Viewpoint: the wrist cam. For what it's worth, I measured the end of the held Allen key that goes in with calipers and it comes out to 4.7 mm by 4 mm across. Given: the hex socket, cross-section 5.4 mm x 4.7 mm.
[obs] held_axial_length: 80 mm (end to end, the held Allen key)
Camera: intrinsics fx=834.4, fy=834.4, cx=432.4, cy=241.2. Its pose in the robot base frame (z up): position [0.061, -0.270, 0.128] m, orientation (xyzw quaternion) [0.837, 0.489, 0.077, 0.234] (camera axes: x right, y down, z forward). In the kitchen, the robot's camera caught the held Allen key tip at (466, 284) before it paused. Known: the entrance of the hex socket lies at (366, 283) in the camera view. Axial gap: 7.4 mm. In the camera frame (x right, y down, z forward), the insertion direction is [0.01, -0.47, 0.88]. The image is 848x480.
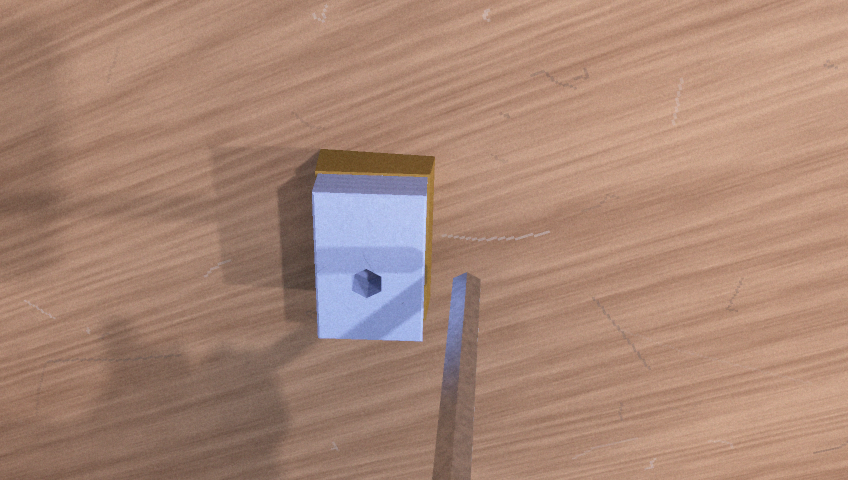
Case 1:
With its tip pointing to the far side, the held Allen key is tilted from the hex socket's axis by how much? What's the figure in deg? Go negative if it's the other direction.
-1.4

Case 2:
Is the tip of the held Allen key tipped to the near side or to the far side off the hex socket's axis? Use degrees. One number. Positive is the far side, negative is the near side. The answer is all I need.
-1.4

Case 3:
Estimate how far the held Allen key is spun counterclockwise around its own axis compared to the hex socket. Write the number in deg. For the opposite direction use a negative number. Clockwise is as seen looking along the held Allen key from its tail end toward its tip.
1.5

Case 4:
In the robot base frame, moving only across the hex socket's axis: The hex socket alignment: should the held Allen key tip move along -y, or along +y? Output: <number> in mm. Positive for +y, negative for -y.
-15.6

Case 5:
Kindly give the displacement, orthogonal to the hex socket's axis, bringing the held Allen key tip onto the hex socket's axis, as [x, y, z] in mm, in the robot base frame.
[-4.2, -15.6, 1.4]

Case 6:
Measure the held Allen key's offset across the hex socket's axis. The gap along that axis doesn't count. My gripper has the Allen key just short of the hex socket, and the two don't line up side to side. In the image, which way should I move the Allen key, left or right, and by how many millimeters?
Left, 15.3 mm

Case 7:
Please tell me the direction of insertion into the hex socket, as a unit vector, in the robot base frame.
[-0.05, -0.07, -1.00]

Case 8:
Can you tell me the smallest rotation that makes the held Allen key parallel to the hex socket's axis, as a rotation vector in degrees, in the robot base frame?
[-4, 1, 0]

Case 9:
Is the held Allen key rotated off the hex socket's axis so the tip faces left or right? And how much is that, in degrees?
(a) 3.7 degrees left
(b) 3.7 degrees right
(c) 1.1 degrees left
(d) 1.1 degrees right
b

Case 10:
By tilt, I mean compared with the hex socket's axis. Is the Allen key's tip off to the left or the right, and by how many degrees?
The right, 3.7°

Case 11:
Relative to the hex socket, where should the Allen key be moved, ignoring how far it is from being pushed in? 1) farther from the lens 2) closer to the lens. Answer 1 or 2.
1

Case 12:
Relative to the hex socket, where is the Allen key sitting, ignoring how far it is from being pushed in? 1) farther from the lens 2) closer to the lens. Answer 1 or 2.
2

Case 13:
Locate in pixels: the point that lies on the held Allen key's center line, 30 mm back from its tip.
(456, 421)

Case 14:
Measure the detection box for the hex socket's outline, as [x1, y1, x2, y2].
[351, 269, 381, 297]

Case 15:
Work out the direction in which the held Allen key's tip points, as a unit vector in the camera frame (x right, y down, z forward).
[0.08, -0.49, 0.87]

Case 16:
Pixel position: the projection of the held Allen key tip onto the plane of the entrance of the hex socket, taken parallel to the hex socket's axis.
(465, 259)
